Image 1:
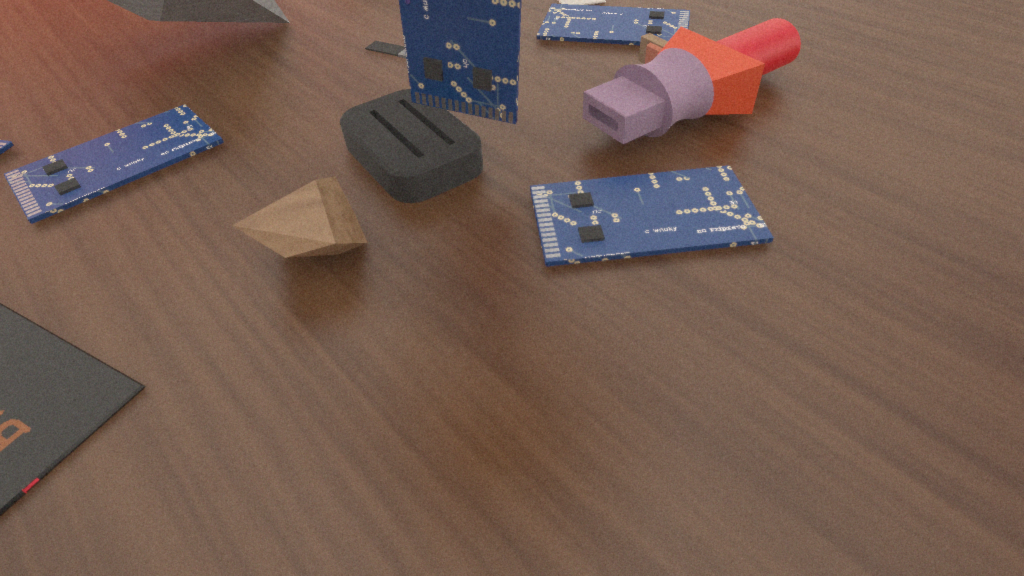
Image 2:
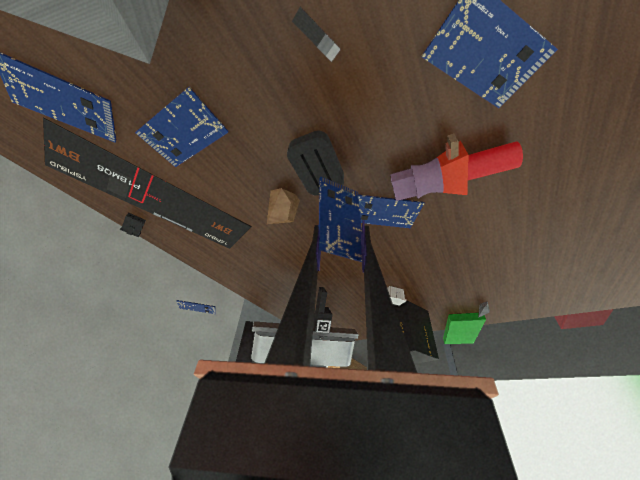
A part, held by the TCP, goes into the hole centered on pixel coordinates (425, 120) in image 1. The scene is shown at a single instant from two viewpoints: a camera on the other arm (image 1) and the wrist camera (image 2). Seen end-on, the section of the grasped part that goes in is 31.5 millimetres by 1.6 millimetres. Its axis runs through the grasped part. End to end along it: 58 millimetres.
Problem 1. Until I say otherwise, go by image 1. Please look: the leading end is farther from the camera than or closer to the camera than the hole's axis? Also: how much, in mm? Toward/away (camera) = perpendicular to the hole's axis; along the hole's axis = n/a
8 mm closer

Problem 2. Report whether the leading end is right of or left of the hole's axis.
right

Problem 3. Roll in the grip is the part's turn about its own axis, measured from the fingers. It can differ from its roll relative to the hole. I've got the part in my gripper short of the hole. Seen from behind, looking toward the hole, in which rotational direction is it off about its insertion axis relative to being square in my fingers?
Clockwise

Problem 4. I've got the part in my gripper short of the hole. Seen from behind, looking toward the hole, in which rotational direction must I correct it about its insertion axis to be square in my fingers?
Counter-clockwise

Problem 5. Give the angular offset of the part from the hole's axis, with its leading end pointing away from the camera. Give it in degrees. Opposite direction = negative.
7

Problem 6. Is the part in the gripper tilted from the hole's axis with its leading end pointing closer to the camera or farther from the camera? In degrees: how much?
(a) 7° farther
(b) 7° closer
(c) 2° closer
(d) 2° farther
a

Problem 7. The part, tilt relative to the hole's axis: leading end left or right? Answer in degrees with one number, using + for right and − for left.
-3

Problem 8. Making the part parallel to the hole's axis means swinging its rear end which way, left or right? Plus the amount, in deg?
3° left

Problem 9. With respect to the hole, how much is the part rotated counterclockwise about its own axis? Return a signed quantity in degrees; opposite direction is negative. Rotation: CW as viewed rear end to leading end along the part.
38

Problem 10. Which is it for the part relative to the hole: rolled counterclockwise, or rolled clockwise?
counterclockwise
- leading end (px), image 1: (464, 112)
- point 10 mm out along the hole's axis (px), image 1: (420, 90)
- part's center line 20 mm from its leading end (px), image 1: (460, 48)
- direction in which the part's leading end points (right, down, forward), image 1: [-0.02, 0.60, 0.80]
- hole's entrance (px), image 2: (324, 168)
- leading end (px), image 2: (339, 184)
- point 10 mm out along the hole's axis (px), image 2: (323, 177)
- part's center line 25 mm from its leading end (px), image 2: (340, 212)
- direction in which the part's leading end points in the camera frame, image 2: [0.01, -0.85, 0.52]
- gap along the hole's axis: 6 mm
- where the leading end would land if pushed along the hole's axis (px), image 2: (339, 179)
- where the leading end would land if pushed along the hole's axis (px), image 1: (466, 130)

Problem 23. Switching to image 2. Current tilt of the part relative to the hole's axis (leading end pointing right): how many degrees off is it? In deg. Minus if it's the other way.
-2

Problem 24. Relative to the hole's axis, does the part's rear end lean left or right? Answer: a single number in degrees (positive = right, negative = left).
2
